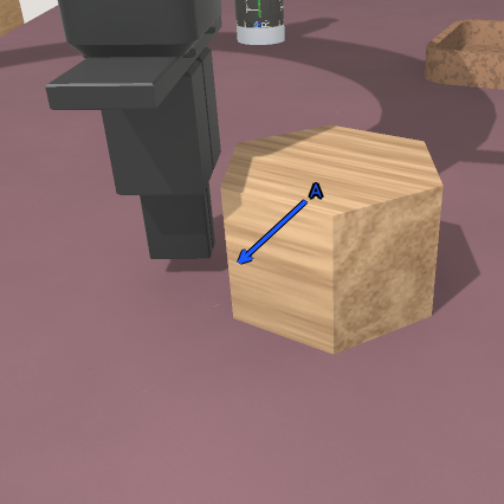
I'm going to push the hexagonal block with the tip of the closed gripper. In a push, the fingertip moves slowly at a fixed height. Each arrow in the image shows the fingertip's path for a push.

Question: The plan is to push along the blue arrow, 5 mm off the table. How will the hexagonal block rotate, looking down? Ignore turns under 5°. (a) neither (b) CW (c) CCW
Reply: c
